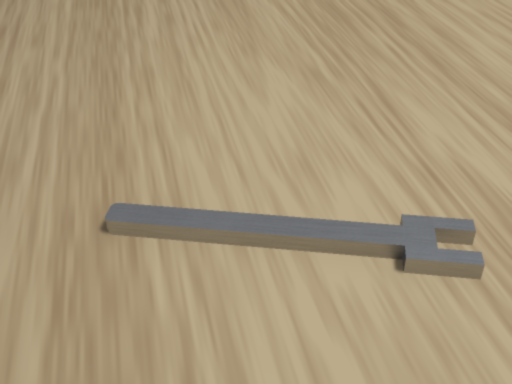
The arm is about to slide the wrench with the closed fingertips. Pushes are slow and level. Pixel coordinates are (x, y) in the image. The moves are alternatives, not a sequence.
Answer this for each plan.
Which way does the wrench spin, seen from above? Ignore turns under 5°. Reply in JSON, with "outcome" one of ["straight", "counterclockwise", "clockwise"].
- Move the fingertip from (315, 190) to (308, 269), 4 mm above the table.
{"outcome": "clockwise"}
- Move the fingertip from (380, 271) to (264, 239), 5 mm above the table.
{"outcome": "straight"}
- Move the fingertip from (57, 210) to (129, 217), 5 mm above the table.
{"outcome": "straight"}
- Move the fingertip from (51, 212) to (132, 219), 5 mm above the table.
{"outcome": "straight"}
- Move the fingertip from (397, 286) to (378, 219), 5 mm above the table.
{"outcome": "counterclockwise"}
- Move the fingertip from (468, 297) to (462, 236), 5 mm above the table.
{"outcome": "counterclockwise"}
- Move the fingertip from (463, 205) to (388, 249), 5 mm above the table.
{"outcome": "clockwise"}
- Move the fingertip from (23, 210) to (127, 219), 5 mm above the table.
{"outcome": "straight"}
